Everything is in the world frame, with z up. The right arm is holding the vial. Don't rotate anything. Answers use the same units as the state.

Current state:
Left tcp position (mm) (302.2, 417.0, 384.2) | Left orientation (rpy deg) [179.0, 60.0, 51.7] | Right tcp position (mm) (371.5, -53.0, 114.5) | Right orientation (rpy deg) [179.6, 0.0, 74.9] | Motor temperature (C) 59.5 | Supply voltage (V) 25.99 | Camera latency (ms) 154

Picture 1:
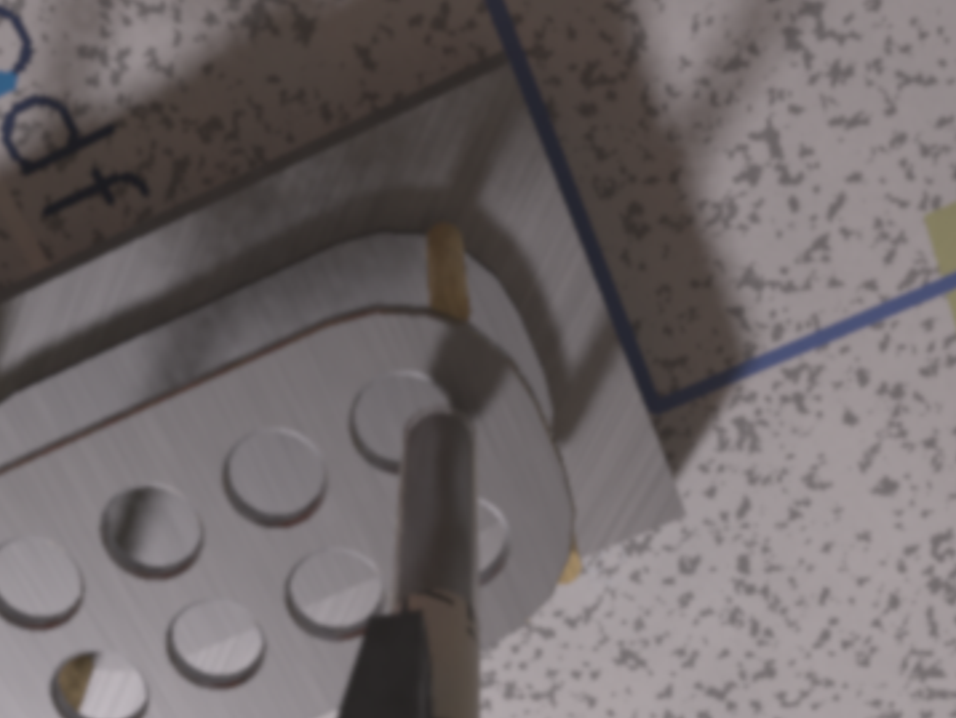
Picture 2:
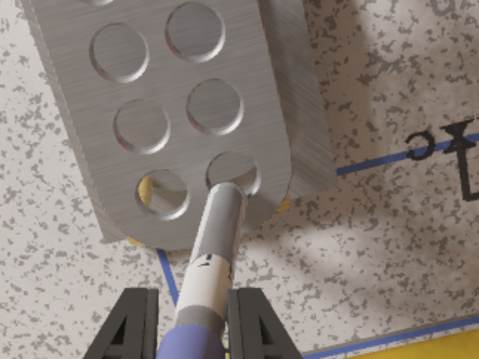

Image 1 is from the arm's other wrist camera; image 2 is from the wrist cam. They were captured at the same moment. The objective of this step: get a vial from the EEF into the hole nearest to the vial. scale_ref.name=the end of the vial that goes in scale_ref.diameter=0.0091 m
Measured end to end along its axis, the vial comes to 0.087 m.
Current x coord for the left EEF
302.2
